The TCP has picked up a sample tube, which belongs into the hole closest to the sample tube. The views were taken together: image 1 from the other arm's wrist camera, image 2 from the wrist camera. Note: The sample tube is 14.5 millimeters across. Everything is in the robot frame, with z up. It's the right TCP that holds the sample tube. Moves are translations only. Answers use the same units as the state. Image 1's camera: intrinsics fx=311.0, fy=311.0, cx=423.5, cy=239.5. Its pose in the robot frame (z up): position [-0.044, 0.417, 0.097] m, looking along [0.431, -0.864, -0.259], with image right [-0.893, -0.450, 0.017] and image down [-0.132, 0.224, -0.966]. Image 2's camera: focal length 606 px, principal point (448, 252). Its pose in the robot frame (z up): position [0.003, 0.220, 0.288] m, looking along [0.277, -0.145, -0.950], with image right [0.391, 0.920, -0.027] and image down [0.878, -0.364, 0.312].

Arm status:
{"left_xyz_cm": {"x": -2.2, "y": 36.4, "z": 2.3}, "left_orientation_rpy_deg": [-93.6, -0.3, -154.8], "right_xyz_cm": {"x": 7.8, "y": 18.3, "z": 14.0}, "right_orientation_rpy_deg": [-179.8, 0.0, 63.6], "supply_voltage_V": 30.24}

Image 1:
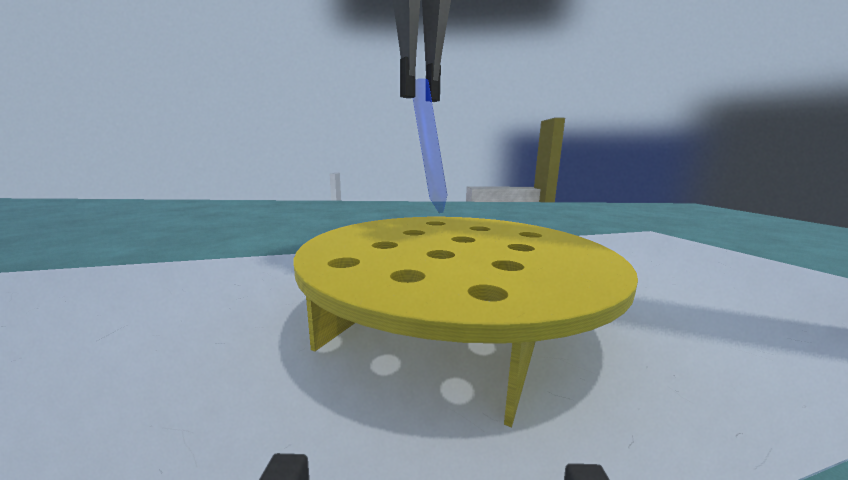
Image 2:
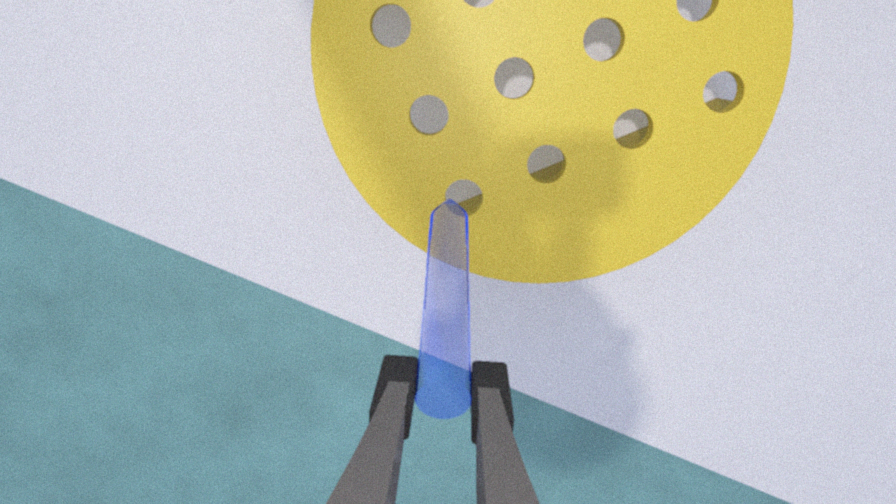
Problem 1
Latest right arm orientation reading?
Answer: [-179.8, 0.0, 63.6]
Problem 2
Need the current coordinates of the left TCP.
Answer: {"x": -2.2, "y": 36.4, "z": 2.3}
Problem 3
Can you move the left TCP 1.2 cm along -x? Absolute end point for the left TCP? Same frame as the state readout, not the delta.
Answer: {"x": -3.4, "y": 36.4, "z": 2.3}
